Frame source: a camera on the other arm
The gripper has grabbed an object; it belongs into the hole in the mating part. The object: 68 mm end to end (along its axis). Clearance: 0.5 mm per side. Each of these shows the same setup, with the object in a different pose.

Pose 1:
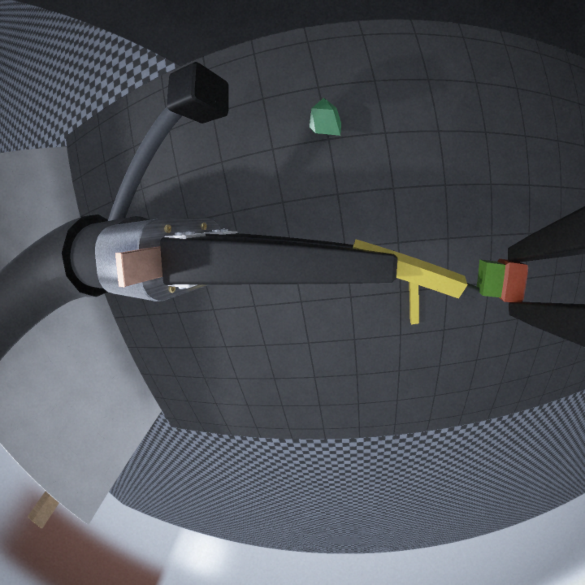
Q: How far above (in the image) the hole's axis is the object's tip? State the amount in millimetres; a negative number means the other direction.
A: -8.1
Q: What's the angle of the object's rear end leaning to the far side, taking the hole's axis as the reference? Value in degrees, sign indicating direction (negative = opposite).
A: -12

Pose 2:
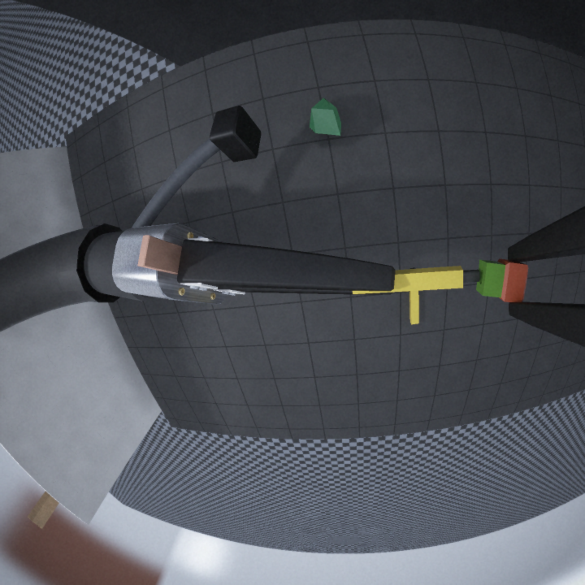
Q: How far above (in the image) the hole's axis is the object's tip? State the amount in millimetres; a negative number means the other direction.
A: 0.5
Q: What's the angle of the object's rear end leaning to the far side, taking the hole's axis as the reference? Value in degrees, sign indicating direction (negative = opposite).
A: 4

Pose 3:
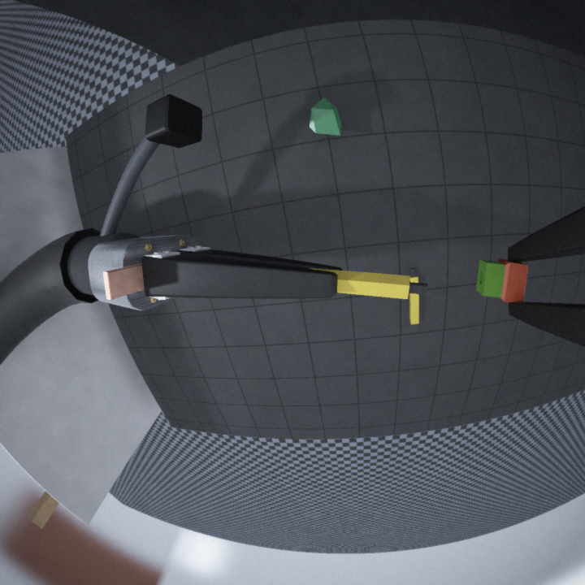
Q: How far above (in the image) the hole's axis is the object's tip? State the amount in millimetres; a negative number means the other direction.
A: -8.8
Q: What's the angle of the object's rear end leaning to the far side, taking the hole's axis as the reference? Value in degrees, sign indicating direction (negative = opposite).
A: 0

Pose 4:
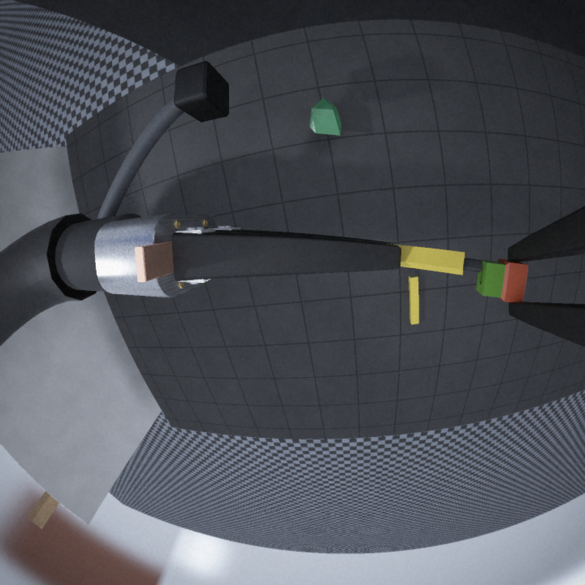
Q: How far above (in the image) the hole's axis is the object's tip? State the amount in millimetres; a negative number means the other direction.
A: 5.2
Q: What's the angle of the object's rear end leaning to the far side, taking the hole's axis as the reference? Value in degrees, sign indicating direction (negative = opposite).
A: 17

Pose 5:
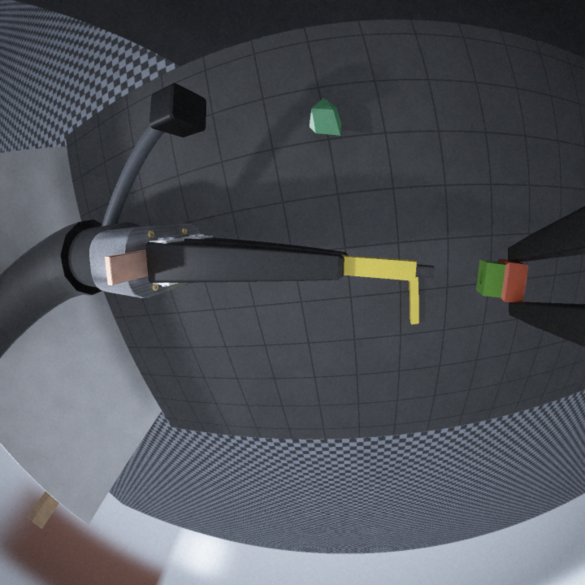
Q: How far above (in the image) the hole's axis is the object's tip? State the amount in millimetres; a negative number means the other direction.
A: 0.0
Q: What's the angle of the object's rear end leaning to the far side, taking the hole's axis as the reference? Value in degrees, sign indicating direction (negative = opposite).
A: 0

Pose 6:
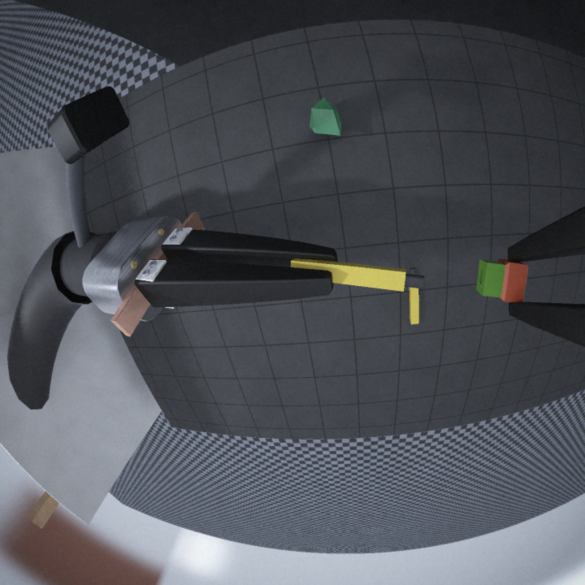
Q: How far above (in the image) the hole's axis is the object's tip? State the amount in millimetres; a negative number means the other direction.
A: -5.5
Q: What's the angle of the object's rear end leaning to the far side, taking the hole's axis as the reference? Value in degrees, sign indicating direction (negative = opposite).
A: 2

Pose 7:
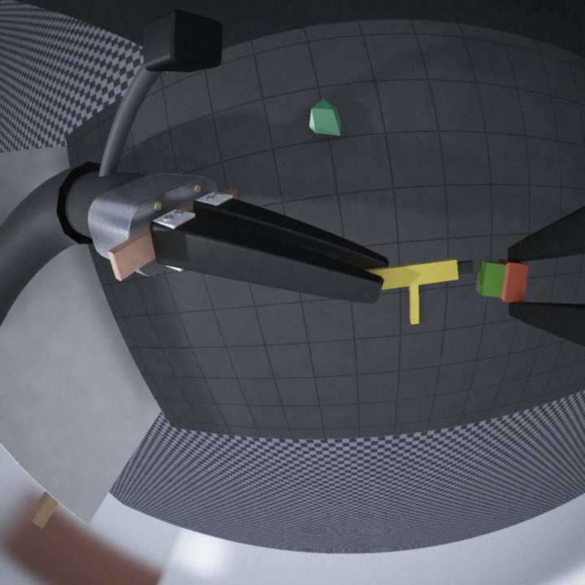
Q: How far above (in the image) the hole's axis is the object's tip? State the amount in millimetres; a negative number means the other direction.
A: 4.7
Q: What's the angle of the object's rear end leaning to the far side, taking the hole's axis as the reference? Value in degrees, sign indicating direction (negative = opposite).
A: -8

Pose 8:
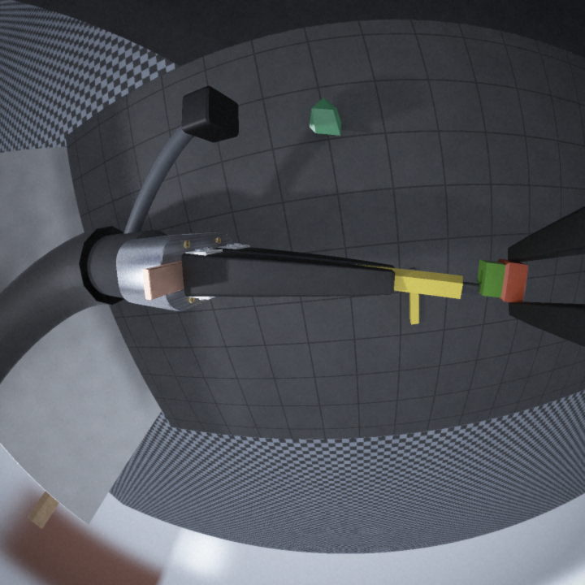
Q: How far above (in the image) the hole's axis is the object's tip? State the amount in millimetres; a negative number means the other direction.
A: -6.4
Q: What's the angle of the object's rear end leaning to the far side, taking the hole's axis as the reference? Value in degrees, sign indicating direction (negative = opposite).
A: 8
